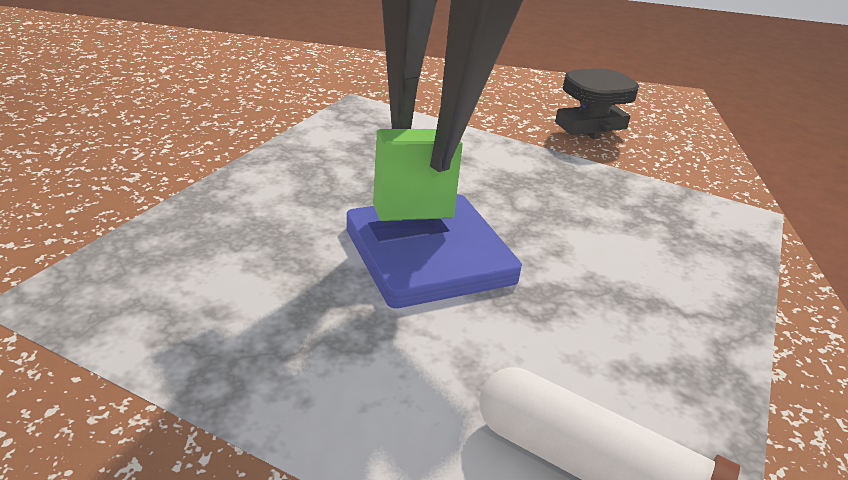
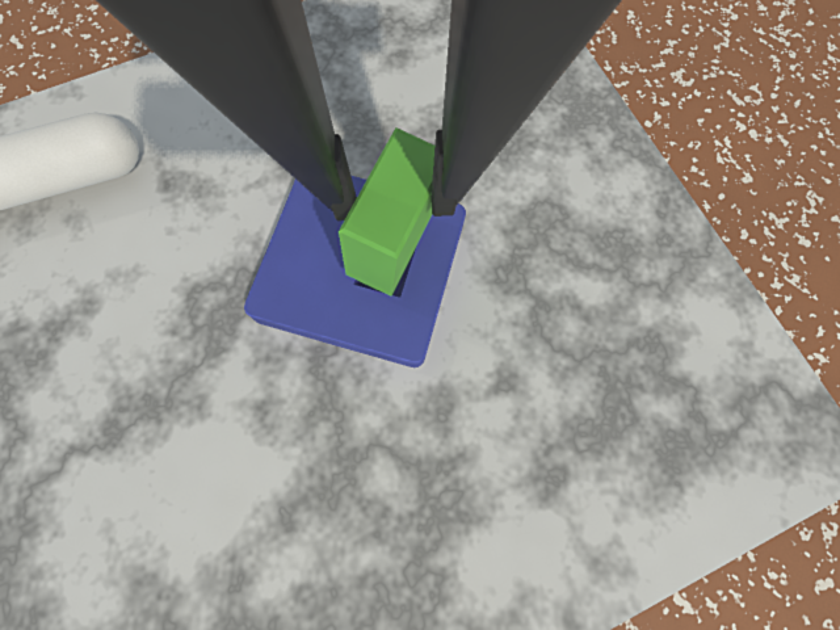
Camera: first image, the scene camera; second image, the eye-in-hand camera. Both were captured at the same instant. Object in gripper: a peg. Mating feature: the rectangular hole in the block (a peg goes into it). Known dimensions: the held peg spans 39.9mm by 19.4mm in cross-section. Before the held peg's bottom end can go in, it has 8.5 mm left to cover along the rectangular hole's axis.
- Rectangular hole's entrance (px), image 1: [408, 226]
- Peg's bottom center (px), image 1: [412, 212]
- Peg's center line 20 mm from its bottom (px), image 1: [415, 177]
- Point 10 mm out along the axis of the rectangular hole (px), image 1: [410, 211]
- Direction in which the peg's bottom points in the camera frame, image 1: [-0.08, 0.87, 0.48]
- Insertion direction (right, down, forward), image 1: [-0.08, 0.82, 0.56]
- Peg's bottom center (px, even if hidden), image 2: [390, 243]
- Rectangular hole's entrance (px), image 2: [391, 247]
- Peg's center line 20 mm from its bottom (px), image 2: [393, 221]
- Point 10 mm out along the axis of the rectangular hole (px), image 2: [390, 236]
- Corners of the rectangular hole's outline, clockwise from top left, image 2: [382, 199], [427, 211], [400, 297], [353, 284]
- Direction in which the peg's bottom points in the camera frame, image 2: [-0.08, 0.21, 0.97]
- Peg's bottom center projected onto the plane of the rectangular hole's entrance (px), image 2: [391, 252]
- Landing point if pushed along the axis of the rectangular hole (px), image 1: [411, 225]
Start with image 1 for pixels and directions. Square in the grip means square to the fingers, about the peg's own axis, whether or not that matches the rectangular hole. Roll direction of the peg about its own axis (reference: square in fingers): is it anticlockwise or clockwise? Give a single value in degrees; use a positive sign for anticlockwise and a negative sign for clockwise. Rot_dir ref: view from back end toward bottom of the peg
-28
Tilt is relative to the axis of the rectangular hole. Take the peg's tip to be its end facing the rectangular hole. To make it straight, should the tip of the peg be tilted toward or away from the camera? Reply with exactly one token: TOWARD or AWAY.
AWAY
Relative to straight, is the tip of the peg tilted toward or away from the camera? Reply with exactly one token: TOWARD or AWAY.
TOWARD
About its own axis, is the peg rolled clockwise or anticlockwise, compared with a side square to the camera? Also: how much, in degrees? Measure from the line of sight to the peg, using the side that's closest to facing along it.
15° anticlockwise
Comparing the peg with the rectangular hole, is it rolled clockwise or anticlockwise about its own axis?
Clockwise
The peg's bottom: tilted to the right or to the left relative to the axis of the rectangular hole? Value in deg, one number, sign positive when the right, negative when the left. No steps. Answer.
0
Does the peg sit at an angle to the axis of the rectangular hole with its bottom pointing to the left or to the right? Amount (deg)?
0°
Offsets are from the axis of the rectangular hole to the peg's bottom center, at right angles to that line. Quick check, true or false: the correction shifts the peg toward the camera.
True
